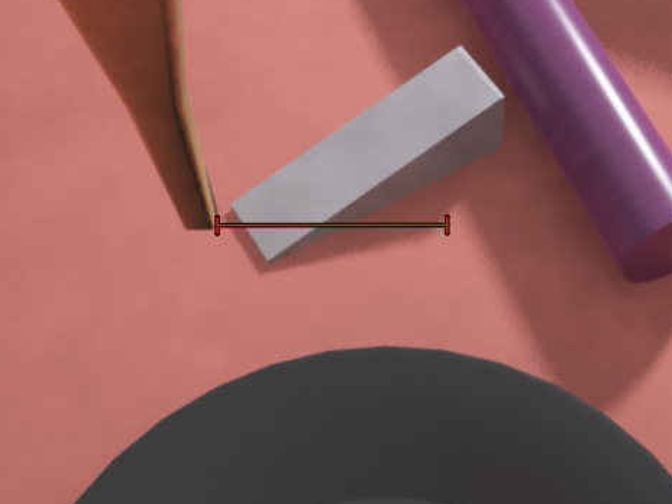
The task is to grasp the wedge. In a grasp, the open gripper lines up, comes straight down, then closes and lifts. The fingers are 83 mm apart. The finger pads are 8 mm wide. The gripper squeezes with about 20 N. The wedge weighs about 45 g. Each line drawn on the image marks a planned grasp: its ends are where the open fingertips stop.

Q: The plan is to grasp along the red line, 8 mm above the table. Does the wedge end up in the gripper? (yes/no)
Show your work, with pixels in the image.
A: Open fingertips: (217, 225) and (447, 225)
Way in: clear.
The fingers overlap it by 3 mm from their tips.
They meet a corner or a slope.
That's too steep for friction to hold.
Answer: no
